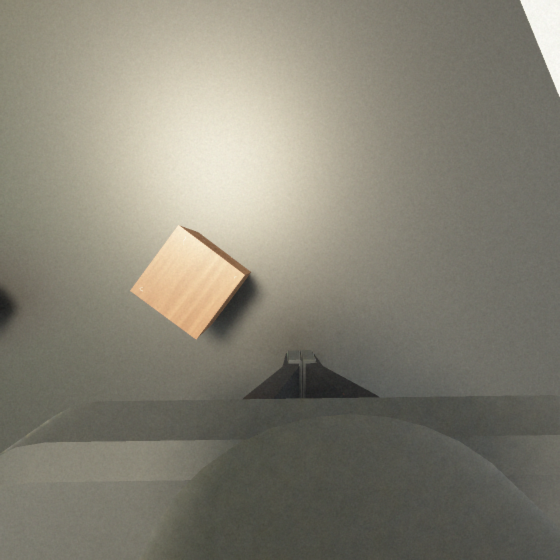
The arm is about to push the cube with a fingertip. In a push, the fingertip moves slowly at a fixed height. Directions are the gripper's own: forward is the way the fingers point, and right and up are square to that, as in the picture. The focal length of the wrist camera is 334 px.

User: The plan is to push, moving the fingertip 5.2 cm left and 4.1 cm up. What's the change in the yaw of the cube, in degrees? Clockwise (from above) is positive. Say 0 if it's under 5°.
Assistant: 36

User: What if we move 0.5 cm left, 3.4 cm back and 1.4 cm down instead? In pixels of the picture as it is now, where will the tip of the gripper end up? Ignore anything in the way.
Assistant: (292, 438)

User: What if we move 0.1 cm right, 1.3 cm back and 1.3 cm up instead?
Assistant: (304, 355)

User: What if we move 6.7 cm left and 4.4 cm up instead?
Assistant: (160, 286)

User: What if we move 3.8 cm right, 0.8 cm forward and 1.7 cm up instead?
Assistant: (372, 336)
